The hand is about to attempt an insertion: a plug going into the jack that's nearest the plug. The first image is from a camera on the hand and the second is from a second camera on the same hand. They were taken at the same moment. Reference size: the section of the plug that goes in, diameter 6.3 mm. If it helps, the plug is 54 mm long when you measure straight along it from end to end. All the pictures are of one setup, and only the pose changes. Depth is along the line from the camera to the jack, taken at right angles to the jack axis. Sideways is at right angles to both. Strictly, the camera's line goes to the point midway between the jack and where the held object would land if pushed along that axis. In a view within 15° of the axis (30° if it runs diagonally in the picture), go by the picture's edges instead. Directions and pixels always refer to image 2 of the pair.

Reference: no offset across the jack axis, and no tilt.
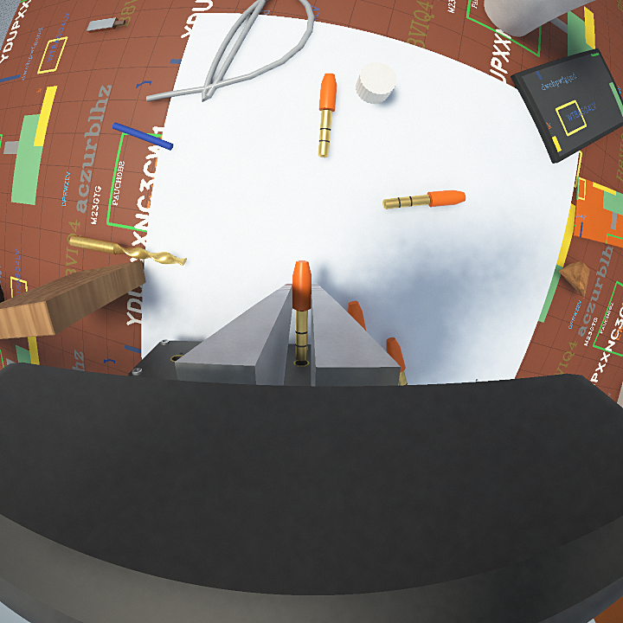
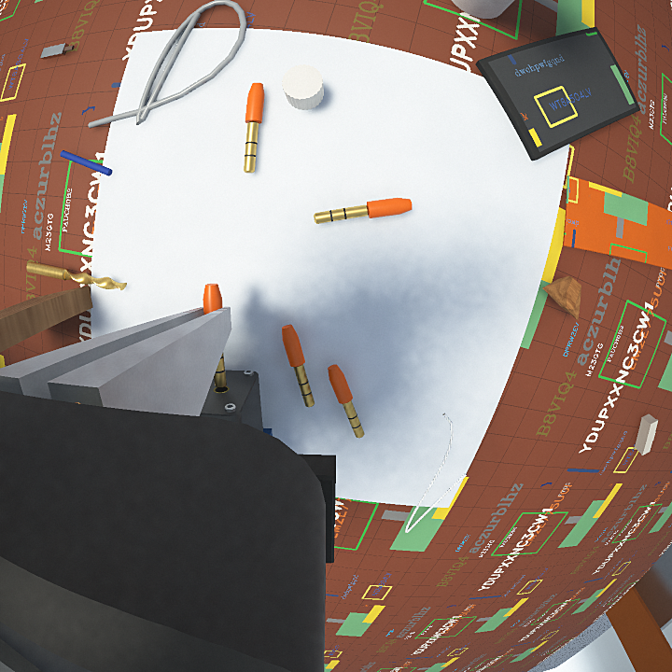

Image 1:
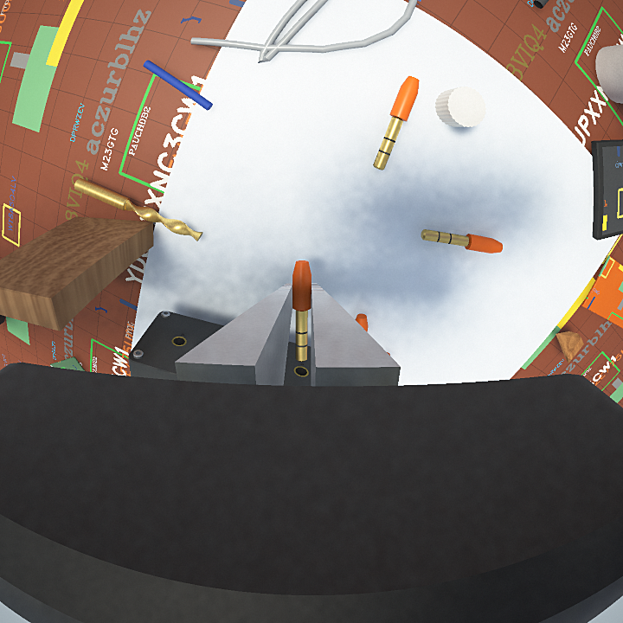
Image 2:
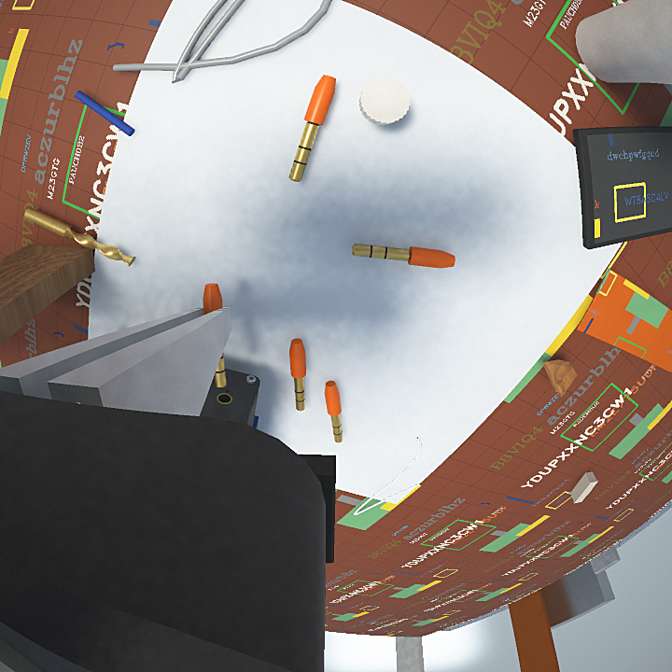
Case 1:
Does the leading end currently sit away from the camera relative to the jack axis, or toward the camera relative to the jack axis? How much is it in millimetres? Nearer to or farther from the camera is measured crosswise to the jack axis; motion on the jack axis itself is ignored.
toward, 0.9 mm
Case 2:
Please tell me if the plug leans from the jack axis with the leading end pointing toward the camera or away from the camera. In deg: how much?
toward, 16°
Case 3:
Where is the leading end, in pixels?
(220, 386)
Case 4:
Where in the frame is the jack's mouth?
(224, 398)
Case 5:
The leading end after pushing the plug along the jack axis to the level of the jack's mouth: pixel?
(220, 399)
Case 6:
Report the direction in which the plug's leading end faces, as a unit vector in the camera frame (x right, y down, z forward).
[-0.02, 0.95, 0.31]

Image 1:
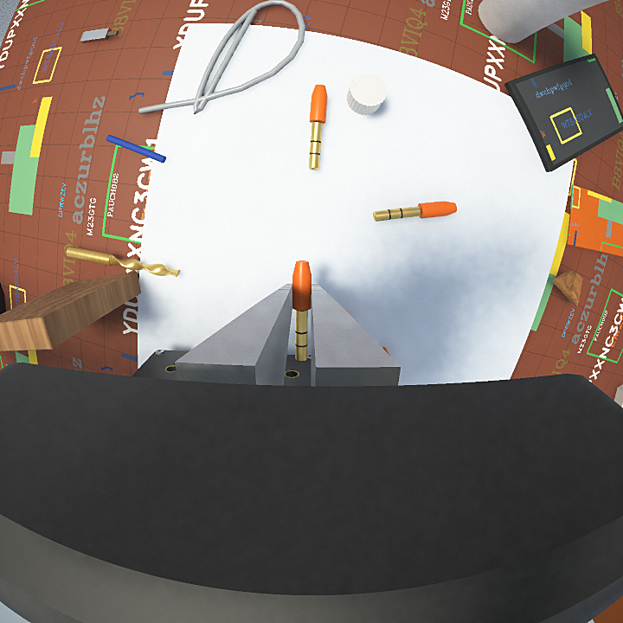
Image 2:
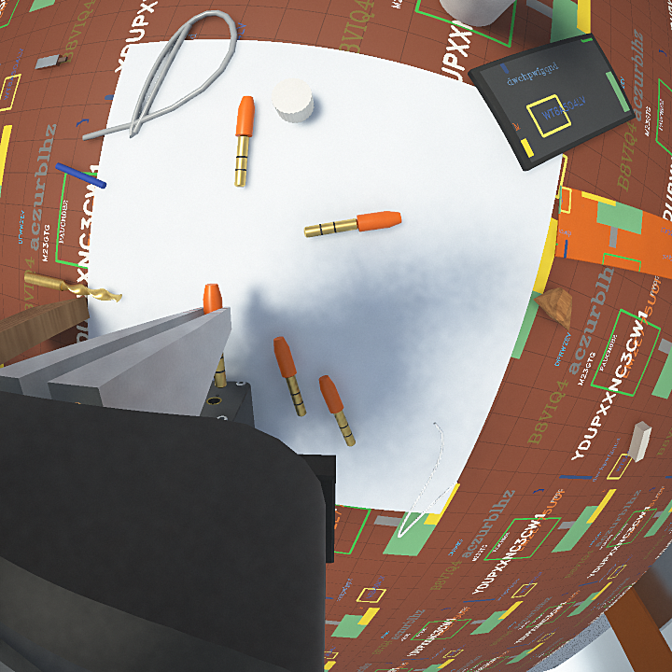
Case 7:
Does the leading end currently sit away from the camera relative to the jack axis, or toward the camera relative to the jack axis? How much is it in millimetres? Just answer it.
toward, 2.8 mm
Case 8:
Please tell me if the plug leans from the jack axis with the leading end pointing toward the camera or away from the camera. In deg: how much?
0°
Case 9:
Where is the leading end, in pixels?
(220, 386)
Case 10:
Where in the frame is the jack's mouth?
(214, 400)
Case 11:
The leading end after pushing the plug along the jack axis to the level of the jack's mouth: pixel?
(223, 402)
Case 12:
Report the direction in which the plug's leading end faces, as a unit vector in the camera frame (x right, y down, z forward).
[-0.02, 0.95, 0.31]
